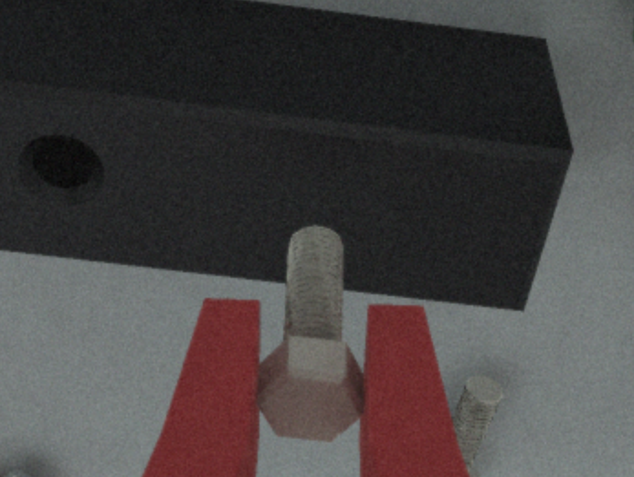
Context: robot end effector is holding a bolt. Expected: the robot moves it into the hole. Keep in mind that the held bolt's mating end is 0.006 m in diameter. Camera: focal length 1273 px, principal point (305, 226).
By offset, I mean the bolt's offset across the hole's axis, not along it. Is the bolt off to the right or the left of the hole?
It's off to the right.
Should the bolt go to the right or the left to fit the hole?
It should go to the left.
